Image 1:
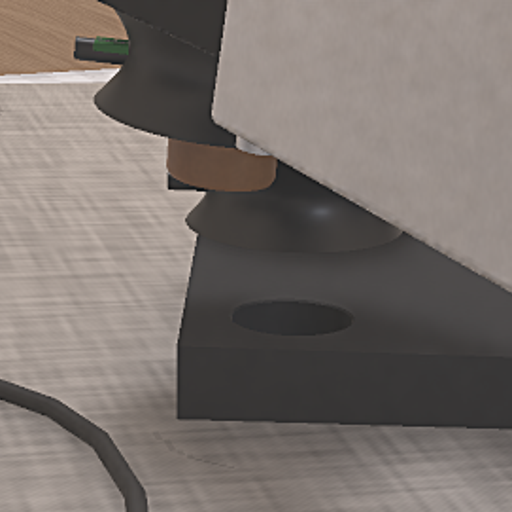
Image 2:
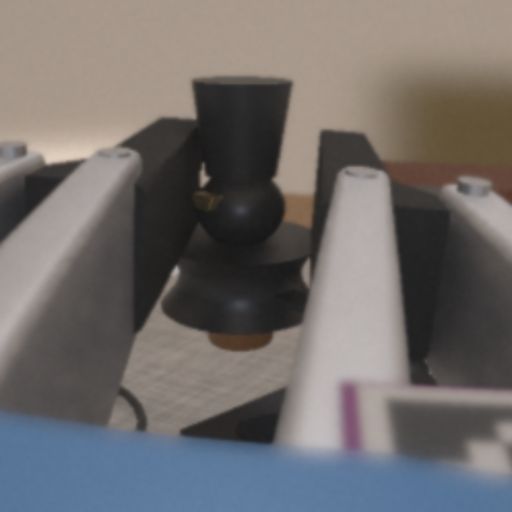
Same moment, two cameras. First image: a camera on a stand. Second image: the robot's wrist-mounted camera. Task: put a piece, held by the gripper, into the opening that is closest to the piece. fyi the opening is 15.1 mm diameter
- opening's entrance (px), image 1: [292, 316]
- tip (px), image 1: [220, 175]
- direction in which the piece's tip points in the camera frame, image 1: [-0.14, 0.89, 0.42]
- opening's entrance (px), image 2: [274, 430]
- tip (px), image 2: [240, 338]
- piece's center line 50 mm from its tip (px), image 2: [242, 85]
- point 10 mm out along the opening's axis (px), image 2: [273, 384]
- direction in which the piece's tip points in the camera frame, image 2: [-0.03, 0.96, 0.28]
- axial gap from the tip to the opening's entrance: 17.5 mm
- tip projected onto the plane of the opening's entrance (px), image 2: [242, 416]
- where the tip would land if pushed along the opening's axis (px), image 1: [219, 314]
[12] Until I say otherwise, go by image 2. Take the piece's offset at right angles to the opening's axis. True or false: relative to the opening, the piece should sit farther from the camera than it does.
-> False
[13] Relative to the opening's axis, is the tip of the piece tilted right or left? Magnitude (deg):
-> left, 1°
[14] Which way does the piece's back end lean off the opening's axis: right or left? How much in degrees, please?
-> right, 1°
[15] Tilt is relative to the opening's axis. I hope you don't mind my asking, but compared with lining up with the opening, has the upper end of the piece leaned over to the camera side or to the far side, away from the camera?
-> Camera side
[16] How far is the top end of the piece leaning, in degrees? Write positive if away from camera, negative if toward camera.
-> -5°
